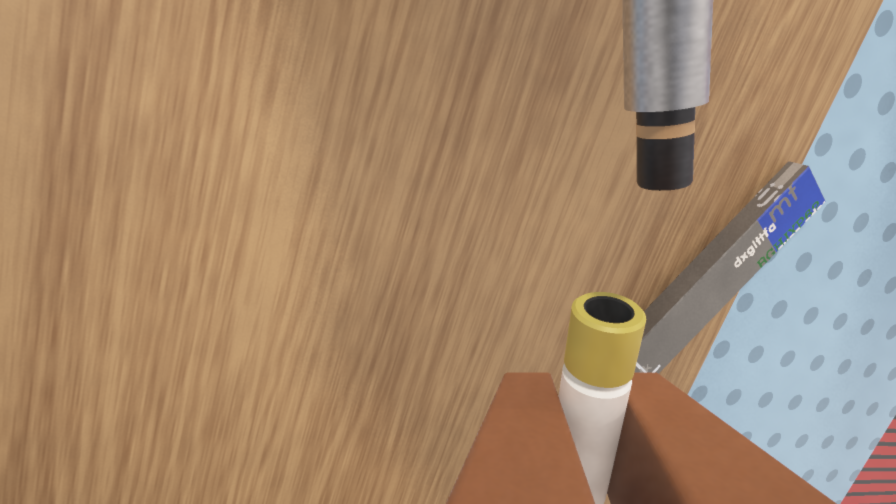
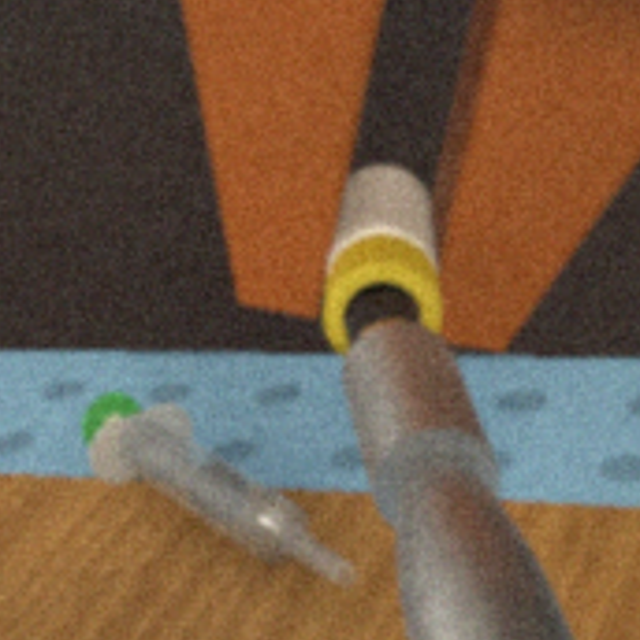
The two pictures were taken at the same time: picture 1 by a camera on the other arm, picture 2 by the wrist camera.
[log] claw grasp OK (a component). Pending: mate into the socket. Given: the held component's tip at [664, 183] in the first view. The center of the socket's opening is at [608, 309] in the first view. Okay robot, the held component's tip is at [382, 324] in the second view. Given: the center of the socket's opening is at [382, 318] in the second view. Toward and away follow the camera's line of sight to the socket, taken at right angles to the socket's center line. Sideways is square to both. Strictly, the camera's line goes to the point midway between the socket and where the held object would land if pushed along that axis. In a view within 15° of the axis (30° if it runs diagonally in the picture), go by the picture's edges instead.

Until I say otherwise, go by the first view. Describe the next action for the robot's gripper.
Tilt the component's tail end 10° right, pivoting on its tip. Shift the component 2.9 mm left and 4.3 mm farther from the camera. Then slide it straight in.
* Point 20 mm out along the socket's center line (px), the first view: [640, 136]
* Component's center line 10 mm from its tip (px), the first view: [665, 68]
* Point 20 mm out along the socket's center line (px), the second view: [383, 417]
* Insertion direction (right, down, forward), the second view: [0.17, -0.27, 0.95]
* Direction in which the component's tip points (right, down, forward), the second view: [0.02, -0.38, 0.93]
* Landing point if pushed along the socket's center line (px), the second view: [381, 250]
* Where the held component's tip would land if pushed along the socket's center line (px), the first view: [631, 335]
